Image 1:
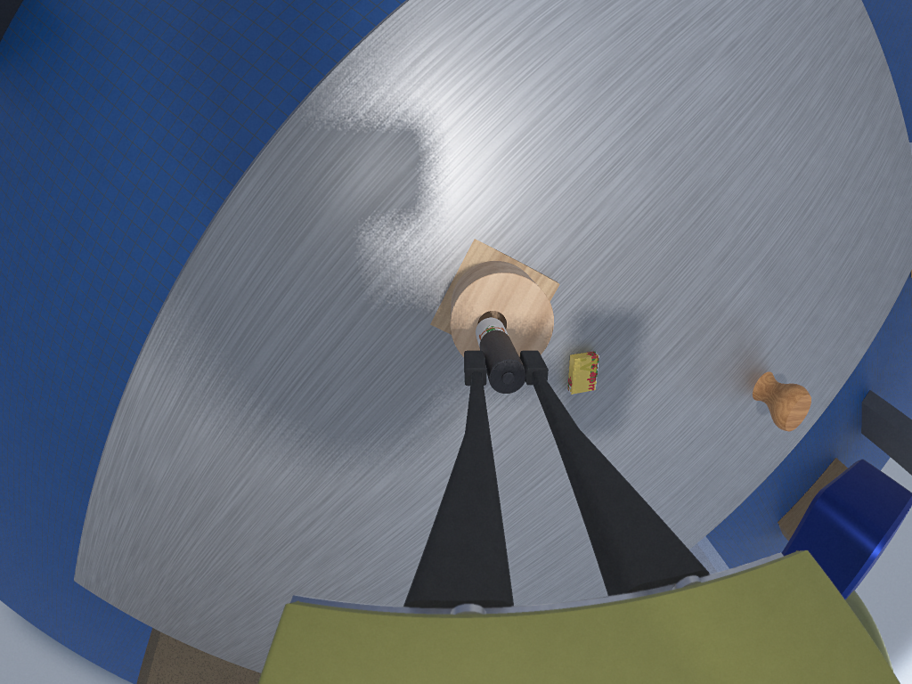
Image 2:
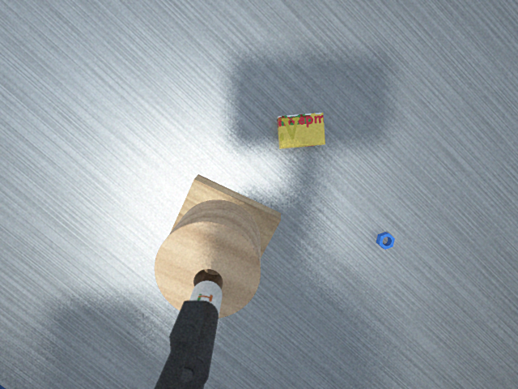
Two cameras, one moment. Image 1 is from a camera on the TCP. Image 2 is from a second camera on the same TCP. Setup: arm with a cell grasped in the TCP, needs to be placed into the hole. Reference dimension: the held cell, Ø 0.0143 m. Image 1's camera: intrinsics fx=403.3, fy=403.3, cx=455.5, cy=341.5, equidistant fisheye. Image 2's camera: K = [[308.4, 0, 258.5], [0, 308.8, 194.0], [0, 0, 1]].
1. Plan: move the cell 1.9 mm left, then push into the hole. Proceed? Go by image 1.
No. That move goes the wrong way. Tilt the cell's back end 2° left and 3° closer to the camera, pivoting on its tip. Shift the cell 1.9 mm right. Then push it straight in.

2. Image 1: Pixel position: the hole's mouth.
(492, 324)

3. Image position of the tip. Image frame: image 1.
(490, 331)

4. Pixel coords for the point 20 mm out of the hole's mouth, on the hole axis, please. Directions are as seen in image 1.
(496, 337)

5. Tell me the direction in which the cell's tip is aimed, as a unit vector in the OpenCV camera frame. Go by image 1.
[-0.05, -0.36, 0.93]

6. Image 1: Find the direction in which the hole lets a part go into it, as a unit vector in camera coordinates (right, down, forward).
[0.00, -0.33, 0.94]

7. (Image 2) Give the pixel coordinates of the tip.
(207, 294)

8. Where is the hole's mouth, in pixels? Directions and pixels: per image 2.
(208, 282)

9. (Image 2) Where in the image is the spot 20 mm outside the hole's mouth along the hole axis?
(200, 305)

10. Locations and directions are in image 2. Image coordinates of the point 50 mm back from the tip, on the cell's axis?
(186, 373)

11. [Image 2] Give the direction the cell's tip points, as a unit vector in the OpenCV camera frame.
[-0.03, -0.18, 0.98]

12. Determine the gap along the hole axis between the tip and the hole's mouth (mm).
8.1 mm

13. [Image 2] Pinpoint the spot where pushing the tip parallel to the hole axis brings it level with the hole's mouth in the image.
(209, 285)

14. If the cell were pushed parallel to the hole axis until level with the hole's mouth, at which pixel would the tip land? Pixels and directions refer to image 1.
(488, 326)
